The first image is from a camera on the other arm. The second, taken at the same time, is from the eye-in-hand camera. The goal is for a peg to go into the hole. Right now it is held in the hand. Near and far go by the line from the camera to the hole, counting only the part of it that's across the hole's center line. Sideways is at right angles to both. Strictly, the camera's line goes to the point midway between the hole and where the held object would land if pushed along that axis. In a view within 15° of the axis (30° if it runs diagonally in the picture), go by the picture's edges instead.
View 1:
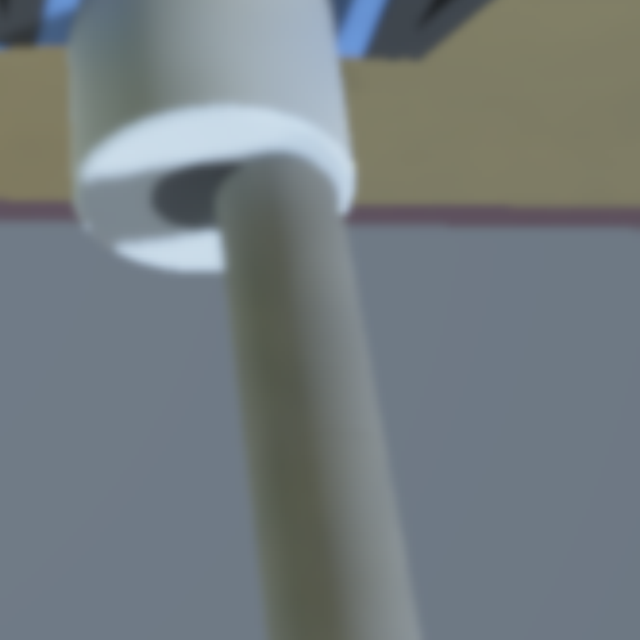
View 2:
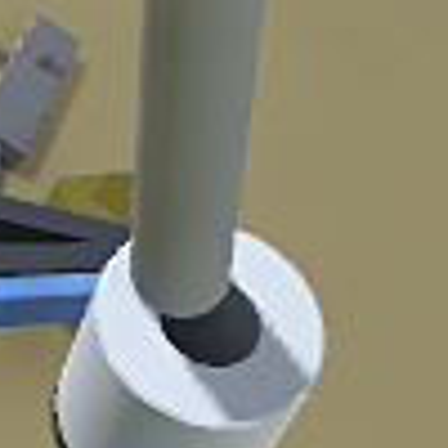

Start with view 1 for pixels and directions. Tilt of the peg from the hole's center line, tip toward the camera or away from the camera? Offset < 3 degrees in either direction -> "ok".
away
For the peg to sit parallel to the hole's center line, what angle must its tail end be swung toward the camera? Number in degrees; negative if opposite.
-10
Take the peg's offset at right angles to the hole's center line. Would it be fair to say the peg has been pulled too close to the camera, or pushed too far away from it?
pulled
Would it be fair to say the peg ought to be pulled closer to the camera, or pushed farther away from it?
pushed
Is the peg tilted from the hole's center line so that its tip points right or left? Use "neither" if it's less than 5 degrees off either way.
neither
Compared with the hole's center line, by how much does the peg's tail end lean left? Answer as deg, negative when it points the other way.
-1
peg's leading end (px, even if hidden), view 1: (275, 193)
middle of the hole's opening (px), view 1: (211, 196)
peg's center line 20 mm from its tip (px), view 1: (309, 414)
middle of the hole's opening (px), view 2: (210, 320)
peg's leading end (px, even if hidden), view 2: (179, 276)
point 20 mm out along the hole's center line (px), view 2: (267, 208)
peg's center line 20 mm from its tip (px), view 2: (188, 172)
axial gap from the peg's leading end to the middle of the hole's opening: 0.7 mm
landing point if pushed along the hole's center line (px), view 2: (178, 280)
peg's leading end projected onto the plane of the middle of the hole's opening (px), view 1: (275, 185)
